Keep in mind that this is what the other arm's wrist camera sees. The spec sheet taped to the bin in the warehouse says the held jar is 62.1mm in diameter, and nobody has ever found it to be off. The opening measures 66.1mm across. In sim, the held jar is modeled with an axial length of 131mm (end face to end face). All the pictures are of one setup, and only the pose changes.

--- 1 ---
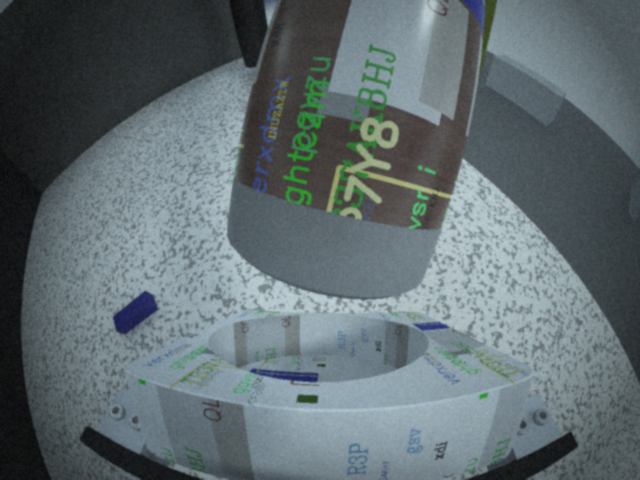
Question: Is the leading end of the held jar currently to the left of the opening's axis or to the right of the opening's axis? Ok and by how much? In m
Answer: right, 0.002 m
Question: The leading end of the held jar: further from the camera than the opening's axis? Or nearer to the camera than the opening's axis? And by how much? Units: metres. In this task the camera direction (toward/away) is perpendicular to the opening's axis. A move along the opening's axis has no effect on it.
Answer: further, 0.002 m
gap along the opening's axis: 0.028 m

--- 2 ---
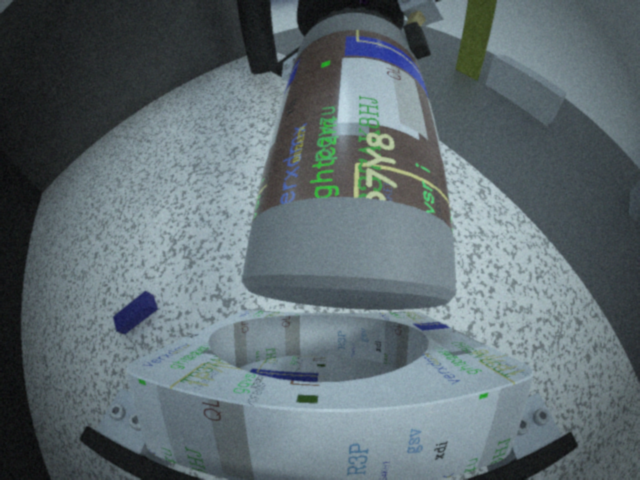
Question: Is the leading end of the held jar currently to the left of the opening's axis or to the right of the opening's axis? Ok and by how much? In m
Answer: right, 0.009 m
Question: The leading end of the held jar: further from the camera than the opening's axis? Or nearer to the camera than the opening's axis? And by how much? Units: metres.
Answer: nearer, 0.002 m
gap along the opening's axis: 0.011 m

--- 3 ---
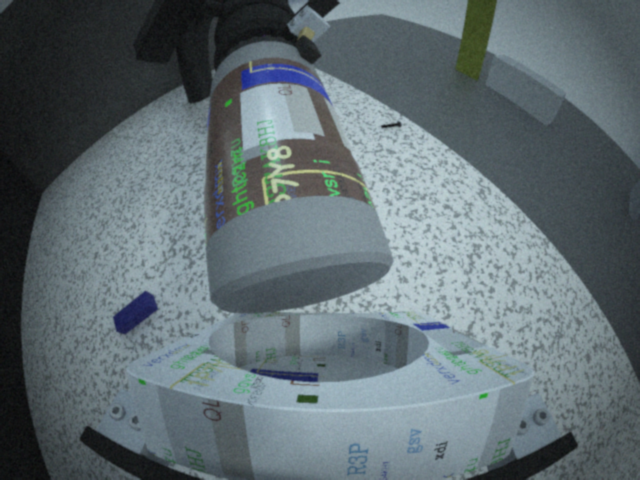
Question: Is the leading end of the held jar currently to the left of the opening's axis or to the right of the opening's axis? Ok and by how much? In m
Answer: left, 0.004 m
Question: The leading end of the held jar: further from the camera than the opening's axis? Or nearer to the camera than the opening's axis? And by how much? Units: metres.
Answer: further, 0.008 m
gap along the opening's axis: 0.012 m

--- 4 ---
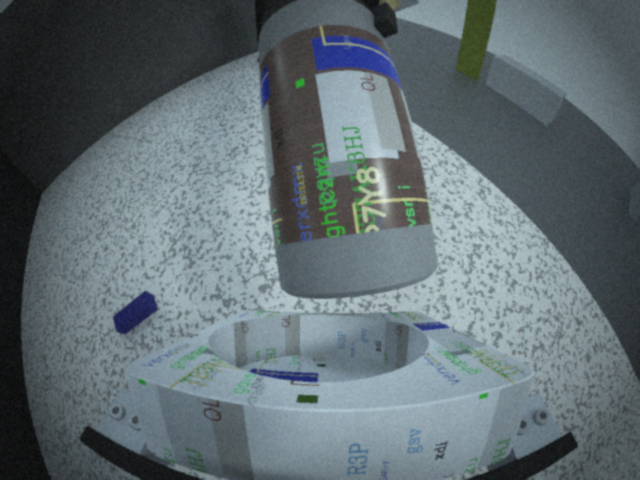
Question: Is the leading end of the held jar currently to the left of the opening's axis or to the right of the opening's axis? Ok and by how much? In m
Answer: right, 0.014 m
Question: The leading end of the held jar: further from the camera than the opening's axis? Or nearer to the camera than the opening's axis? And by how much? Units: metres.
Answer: further, 0.025 m
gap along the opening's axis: 0.016 m

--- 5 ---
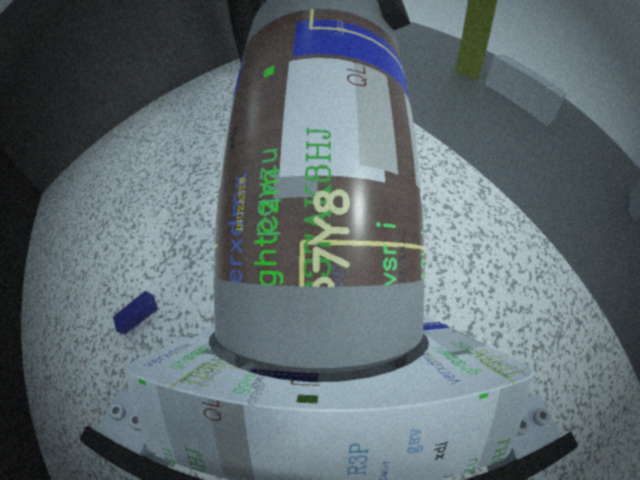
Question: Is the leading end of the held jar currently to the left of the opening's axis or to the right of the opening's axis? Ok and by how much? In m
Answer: 0.000 m
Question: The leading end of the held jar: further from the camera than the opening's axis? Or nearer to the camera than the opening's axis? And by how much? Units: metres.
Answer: 0.000 m
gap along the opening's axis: 0.000 m
